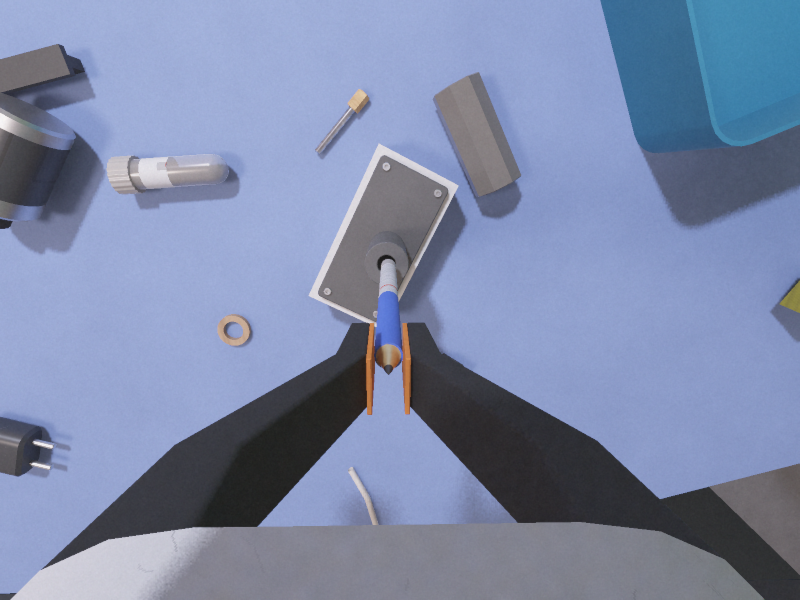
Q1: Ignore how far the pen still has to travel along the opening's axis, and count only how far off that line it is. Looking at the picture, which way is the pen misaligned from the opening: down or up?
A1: Up
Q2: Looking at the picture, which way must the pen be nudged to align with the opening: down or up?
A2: Down
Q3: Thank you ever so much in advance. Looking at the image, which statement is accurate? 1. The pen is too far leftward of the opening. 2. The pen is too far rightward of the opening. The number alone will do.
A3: 2
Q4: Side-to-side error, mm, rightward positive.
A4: 0.9 mm
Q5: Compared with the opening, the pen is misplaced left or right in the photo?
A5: Right
